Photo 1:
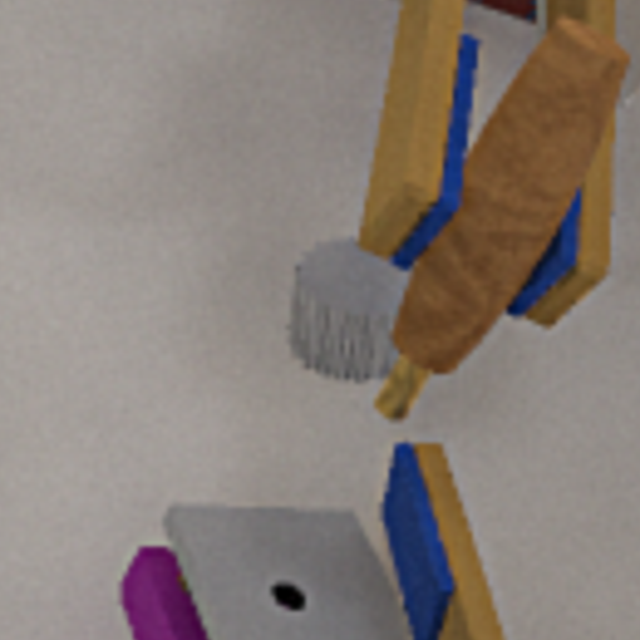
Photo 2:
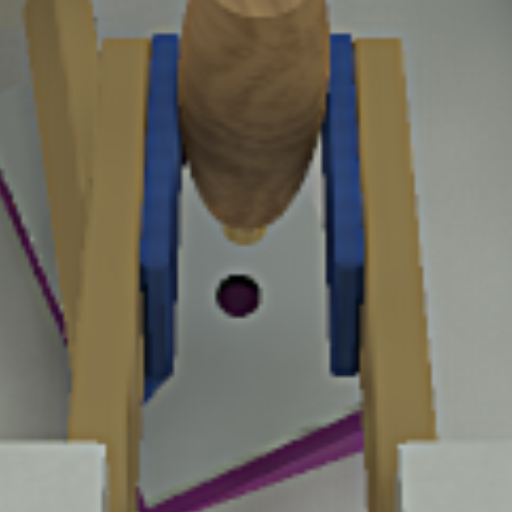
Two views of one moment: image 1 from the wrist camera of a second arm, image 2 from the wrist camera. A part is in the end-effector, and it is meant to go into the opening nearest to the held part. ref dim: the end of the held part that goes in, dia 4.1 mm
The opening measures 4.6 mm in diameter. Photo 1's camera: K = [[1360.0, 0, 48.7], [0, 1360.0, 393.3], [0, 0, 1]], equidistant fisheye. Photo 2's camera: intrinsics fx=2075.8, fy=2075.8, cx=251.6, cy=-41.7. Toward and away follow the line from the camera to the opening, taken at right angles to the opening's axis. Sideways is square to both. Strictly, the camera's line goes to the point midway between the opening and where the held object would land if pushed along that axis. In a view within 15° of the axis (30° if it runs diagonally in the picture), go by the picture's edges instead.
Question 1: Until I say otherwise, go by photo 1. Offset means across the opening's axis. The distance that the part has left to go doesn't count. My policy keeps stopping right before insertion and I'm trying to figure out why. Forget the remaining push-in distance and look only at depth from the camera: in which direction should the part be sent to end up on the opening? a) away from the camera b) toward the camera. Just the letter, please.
b
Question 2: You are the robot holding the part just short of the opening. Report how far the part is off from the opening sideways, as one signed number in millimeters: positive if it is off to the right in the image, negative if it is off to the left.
-1.7 mm
